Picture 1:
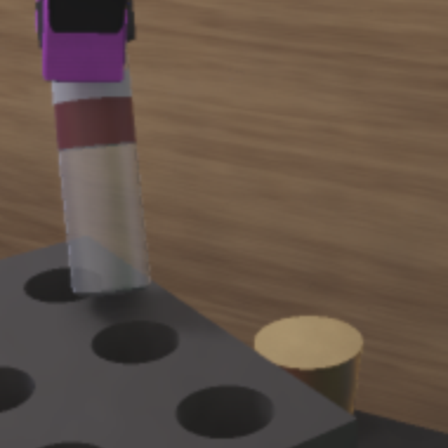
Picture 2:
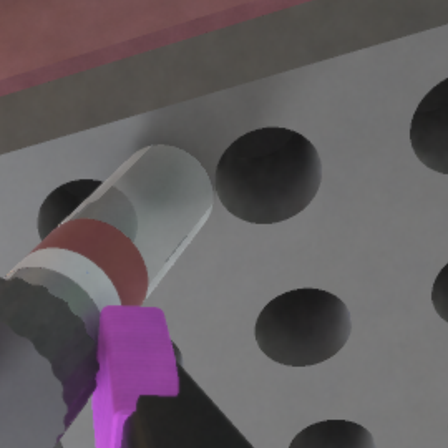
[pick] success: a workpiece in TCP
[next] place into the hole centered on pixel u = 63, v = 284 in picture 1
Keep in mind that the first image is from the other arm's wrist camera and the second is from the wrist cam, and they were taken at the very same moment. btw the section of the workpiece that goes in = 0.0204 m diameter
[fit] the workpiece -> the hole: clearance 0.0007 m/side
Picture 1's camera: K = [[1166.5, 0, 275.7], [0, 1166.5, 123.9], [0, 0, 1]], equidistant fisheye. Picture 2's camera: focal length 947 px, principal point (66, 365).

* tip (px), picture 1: (112, 291)
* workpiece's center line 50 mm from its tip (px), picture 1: (92, 98)
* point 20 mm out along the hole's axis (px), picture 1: (56, 217)
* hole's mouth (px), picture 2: (87, 225)
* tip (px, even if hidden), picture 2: (167, 190)
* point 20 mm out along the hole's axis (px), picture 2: (81, 272)
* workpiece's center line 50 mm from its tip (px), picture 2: (64, 305)
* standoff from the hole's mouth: 4.3 mm
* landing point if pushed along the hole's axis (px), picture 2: (166, 181)
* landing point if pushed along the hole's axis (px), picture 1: (113, 305)

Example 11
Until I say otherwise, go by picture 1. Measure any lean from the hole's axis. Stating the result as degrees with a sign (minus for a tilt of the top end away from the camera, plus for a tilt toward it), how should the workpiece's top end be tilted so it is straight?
+21°

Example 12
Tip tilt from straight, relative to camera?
21° toward the camera.

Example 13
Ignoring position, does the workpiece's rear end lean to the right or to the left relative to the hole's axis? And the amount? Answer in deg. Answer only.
left, 1°

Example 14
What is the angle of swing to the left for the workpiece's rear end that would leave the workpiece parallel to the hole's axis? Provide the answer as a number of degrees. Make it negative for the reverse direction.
-1

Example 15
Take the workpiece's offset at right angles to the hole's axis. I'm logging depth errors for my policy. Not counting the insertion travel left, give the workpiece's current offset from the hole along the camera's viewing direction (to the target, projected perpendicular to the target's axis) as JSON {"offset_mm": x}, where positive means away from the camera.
{"offset_mm": -15.2}

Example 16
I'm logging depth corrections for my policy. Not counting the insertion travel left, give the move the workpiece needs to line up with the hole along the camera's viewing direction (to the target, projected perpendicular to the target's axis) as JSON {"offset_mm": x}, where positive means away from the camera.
{"offset_mm": 15.2}

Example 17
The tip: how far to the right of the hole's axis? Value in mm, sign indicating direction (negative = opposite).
12.8

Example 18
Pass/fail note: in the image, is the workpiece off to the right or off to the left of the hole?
Off to the right

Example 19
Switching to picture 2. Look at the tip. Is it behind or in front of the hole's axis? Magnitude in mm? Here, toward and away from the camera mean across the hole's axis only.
in front, 11.0 mm

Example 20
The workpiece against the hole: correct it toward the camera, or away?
away
